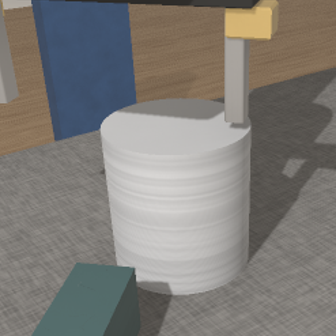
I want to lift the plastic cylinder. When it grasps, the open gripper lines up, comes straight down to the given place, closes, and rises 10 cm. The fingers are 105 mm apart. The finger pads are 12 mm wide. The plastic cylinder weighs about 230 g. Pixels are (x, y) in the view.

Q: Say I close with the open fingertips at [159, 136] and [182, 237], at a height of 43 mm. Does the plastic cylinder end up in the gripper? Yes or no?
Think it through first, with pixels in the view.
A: Way in: clear.
The fingers overlap it by 28 mm from their tips.
Width at the pads: 67 mm
Once gripped, the pads press on it head-on.
Weight: about 230 g
Center of mass: [179, 193], 4 mm horizontally from the middle of where it's gripped
The pads can hold that.
Answer: Yes
